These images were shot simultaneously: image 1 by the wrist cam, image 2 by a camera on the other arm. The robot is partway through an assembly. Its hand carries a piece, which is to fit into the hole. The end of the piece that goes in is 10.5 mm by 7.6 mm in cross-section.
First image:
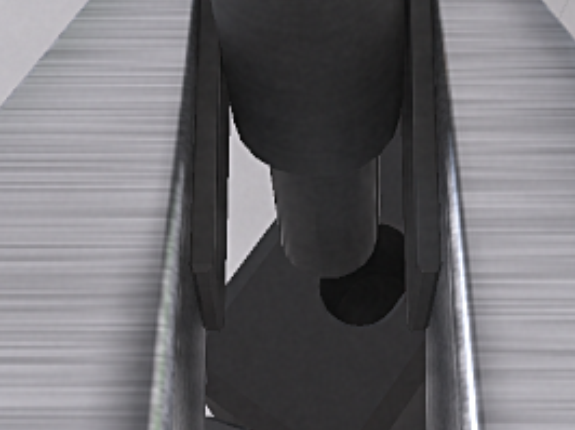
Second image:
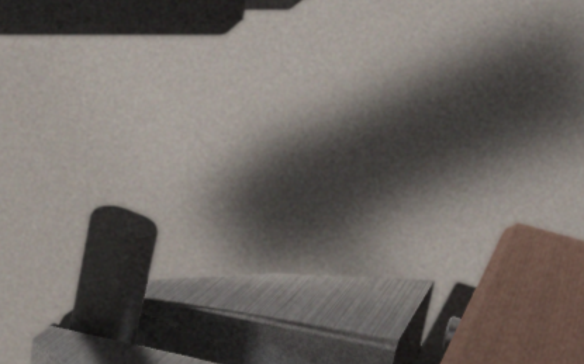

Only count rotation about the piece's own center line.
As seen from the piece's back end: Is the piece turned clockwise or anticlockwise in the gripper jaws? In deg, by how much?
clockwise, 8°

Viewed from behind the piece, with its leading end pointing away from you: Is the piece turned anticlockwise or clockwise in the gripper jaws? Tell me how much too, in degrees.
clockwise, 8°
